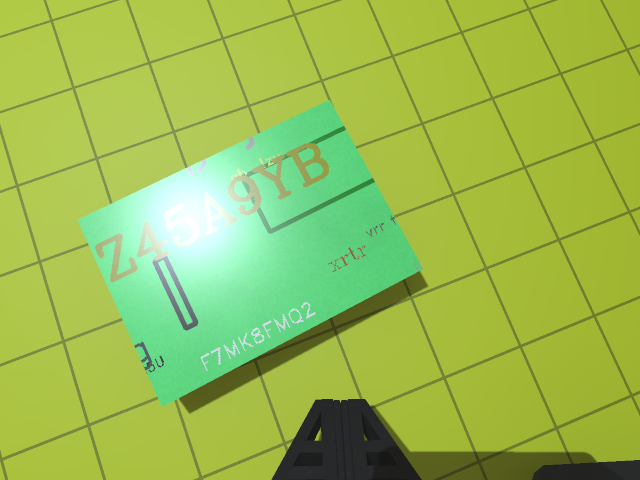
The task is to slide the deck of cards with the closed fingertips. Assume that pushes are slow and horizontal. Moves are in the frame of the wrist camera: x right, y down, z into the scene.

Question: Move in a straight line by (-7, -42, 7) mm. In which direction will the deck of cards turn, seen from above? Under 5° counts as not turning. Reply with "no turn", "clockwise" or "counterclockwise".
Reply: counterclockwise

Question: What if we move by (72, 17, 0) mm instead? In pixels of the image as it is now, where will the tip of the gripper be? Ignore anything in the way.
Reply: (591, 467)

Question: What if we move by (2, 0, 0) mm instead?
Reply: (345, 406)
